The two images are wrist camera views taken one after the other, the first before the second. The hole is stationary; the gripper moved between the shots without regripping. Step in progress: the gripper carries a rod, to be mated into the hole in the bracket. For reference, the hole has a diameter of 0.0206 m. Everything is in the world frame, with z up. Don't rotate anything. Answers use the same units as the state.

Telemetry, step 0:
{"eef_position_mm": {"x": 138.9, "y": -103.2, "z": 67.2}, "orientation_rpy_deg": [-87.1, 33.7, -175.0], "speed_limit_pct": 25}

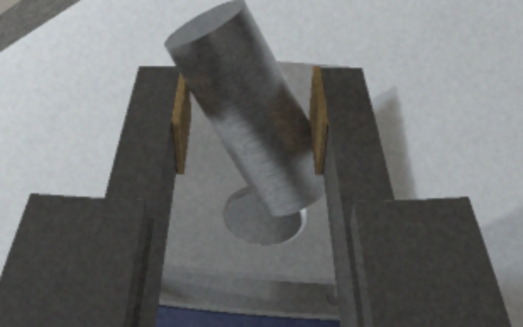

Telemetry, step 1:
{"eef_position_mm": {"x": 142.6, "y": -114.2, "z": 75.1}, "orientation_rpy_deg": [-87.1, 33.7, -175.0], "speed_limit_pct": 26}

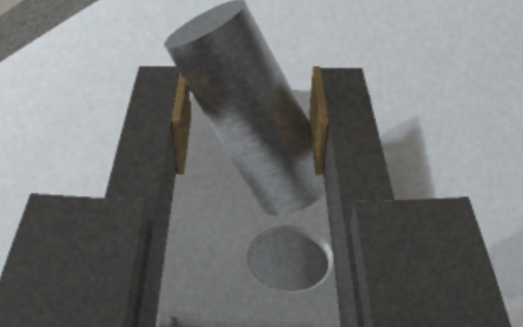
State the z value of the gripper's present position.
75.1 mm
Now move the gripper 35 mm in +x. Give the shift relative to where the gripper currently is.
{"x": 35.0, "y": 0.0, "z": 0.0}
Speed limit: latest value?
26%
